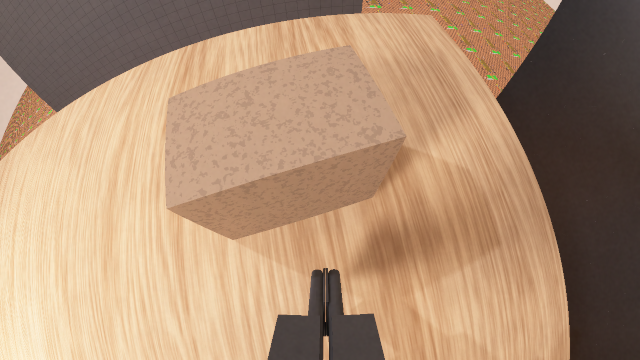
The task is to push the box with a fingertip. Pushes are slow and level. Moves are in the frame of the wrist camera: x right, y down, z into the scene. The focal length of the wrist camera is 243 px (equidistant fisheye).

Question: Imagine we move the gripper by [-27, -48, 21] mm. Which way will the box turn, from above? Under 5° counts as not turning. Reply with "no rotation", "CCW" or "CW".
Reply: CW
